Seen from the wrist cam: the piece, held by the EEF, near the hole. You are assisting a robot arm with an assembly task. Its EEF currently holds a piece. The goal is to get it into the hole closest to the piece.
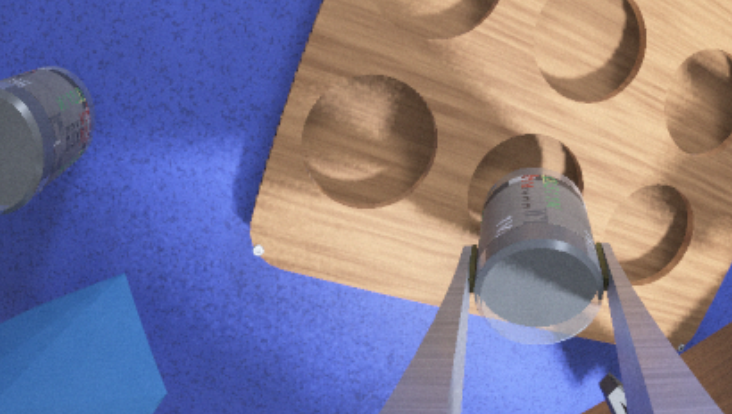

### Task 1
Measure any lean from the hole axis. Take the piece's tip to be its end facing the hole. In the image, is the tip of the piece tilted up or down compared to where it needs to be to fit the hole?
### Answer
up
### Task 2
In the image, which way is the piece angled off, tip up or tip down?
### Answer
Tip up
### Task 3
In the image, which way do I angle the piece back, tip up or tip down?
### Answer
Tip down
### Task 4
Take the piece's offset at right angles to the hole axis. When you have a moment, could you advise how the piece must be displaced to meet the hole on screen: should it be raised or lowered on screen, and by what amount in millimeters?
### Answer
Raised, 5 mm
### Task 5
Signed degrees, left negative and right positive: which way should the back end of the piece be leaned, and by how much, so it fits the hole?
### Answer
+19.9°
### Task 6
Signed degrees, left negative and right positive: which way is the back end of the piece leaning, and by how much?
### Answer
-19.9°
